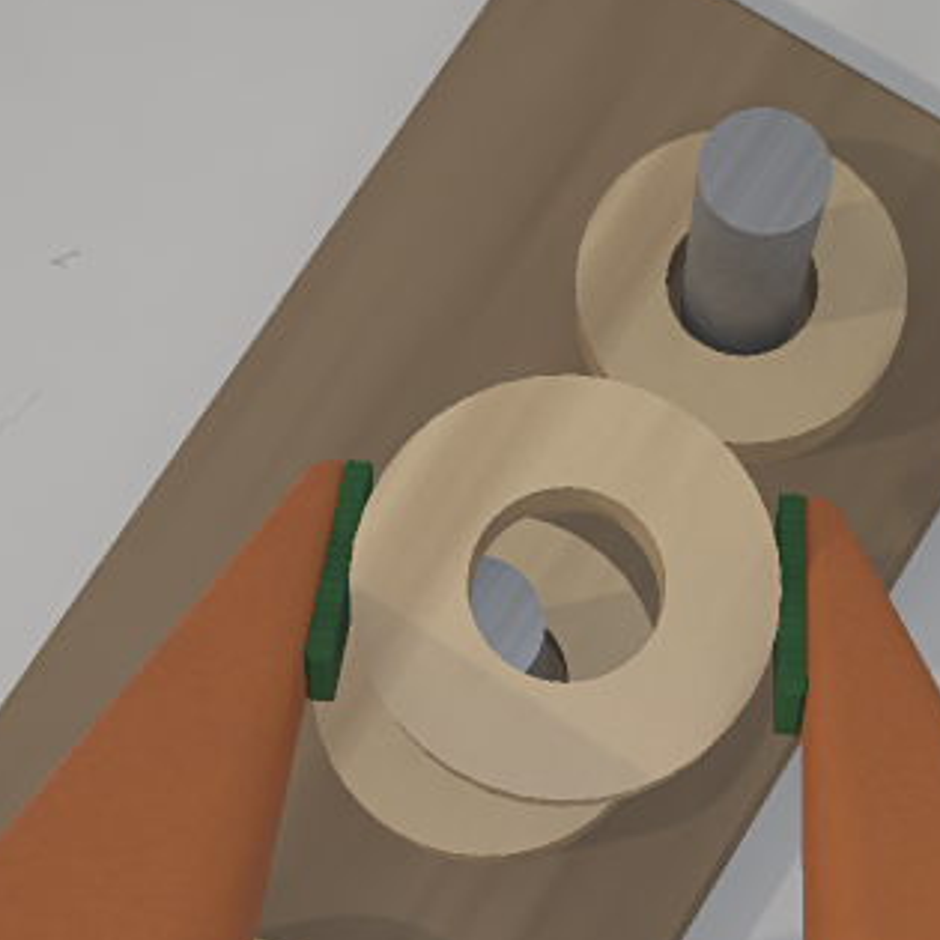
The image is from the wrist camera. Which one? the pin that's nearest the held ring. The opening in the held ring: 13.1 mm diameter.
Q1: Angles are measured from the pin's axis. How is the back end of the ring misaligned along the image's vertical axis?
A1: Tilted down

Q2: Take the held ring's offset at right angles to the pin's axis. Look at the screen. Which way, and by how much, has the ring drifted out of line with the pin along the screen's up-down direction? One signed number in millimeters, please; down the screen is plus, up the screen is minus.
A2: -0.9 mm

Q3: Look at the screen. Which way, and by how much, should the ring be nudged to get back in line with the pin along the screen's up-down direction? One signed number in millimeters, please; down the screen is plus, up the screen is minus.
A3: +0.9 mm

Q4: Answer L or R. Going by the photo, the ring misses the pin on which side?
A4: R
